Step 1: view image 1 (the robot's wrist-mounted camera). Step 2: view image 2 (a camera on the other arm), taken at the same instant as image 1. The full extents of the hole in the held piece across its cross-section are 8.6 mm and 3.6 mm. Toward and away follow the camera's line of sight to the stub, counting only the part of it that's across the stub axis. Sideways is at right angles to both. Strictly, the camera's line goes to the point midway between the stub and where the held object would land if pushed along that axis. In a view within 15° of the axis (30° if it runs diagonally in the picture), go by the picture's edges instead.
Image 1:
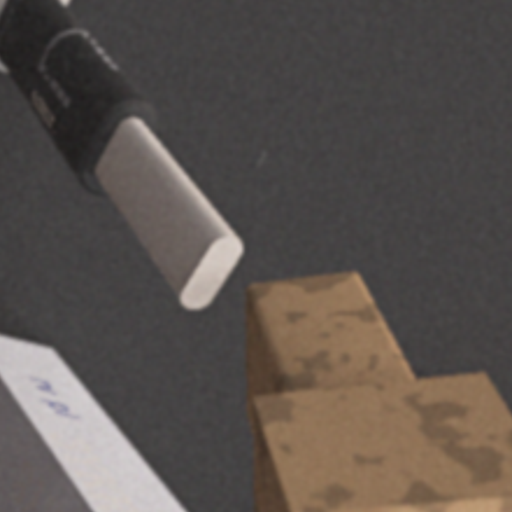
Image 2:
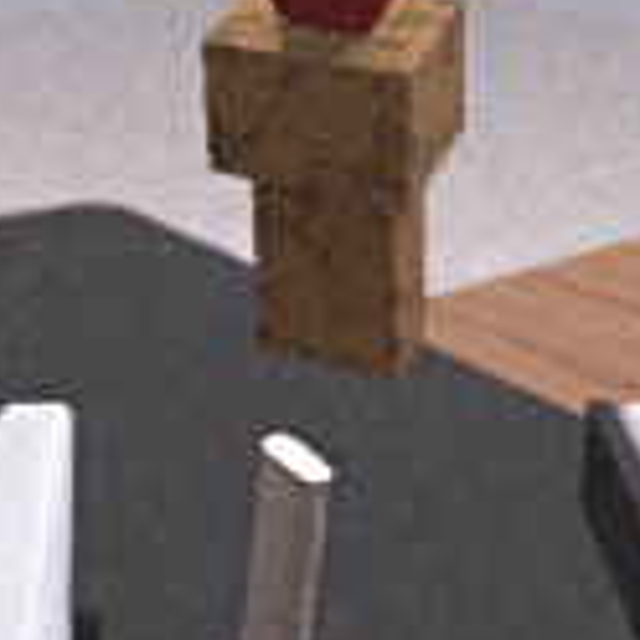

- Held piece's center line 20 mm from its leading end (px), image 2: [337, 165]
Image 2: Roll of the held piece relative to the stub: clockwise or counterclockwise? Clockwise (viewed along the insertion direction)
Counterclockwise
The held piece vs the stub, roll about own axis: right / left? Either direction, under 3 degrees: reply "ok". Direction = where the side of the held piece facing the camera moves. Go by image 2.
Right
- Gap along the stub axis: 0.012 m
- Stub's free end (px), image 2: [297, 458]
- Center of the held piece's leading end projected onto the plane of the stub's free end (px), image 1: [248, 281]
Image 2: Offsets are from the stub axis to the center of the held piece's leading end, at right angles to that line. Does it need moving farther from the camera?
No.
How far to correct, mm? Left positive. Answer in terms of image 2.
3 mm
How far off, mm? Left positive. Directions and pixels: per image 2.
-3 mm
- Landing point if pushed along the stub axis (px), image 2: [328, 447]
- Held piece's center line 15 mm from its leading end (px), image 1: [339, 441]
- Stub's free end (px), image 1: [211, 273]
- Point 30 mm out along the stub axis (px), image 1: [351, 459]
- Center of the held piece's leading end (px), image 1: [299, 346]
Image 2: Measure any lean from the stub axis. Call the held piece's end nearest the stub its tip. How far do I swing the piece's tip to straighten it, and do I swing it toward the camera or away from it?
10°, toward the camera
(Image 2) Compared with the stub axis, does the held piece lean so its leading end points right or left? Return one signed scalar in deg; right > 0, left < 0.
7
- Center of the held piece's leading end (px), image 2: [342, 339]
